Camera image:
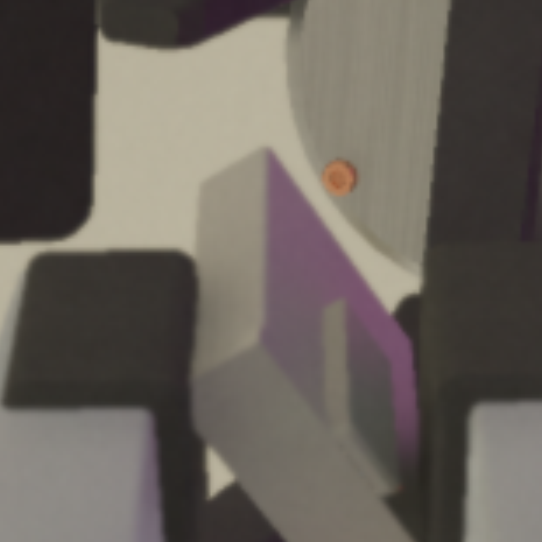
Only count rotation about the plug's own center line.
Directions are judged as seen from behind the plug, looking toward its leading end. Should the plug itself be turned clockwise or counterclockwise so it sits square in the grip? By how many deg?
32 deg clockwise
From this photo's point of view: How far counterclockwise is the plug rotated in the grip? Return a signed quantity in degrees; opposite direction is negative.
32
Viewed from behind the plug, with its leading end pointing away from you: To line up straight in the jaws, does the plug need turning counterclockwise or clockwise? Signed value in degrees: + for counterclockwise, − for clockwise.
-32
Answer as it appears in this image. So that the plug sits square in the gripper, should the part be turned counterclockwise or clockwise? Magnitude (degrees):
32 deg clockwise
